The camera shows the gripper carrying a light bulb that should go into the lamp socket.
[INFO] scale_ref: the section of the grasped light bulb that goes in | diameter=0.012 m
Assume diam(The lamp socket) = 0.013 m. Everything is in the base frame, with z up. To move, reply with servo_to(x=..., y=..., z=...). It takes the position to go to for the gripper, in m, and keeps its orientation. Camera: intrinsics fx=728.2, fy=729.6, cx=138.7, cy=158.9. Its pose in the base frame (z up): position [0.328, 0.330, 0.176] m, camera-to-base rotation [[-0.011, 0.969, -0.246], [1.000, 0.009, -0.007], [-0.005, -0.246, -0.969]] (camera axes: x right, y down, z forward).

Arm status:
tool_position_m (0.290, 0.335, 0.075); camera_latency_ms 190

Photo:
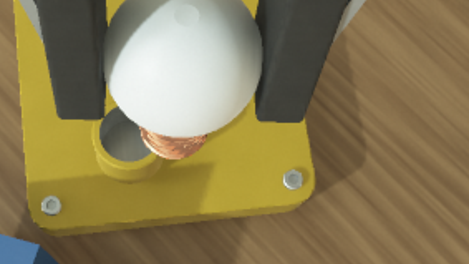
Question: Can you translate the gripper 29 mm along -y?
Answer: servo_to(x=0.290, y=0.306, z=0.075)
